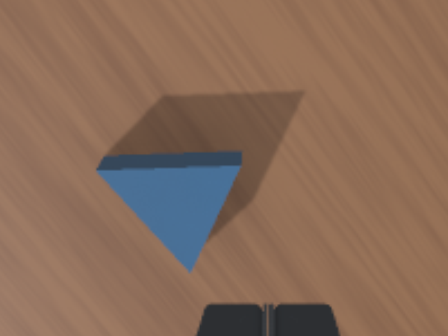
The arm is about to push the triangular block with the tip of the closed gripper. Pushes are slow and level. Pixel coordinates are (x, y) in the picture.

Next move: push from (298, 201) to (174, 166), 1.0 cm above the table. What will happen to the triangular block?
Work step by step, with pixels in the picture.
In the picture, it goes mostly left.
The center of mass is at (178, 195).
The push's line passes above the center of mass.
Pushing left, above the center of mass, turns it counterclockwise.
Answer: It slides, and turns counterclockwise by about 55° (seen from above).
